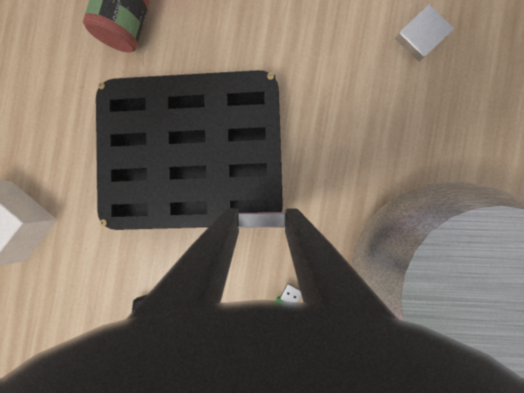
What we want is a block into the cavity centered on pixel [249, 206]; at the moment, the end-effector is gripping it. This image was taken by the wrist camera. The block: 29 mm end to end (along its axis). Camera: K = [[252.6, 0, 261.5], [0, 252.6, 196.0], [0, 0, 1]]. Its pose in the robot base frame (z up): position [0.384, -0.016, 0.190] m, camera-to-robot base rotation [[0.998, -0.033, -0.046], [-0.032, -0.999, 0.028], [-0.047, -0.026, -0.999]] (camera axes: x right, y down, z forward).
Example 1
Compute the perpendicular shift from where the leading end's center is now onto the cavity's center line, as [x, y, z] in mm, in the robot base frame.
[-10.3, 9.7, 0.0]
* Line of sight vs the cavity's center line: 6 degrees
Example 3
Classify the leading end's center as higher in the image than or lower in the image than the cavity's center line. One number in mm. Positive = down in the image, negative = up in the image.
9
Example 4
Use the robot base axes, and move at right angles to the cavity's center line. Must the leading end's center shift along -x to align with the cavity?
Yes
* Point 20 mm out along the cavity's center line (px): (245, 206)
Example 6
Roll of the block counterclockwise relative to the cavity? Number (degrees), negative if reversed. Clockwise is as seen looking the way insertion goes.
-1
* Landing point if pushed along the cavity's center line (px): (264, 220)
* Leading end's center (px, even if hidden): (263, 221)
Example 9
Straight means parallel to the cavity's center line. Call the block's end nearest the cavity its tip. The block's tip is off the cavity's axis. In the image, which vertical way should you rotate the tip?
Up
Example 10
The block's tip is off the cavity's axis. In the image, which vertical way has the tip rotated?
Down
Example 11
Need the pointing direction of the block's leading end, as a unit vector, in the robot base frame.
[-0.01, -0.10, -0.99]
